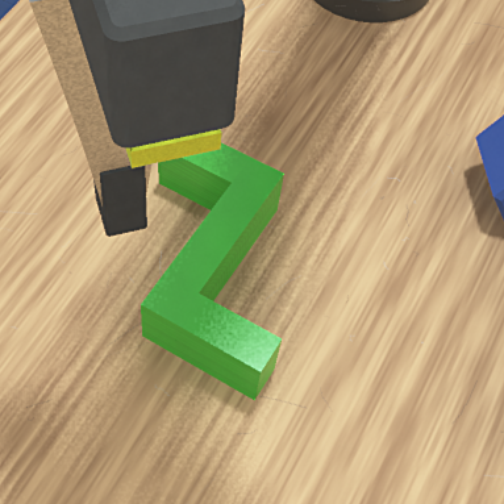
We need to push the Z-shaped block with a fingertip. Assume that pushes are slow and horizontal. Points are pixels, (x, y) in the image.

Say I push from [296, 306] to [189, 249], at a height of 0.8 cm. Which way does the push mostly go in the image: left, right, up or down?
left

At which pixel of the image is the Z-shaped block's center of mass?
[214, 253]

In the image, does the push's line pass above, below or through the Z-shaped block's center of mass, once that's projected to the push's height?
Through it

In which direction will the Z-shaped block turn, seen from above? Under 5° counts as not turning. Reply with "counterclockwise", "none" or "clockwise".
none
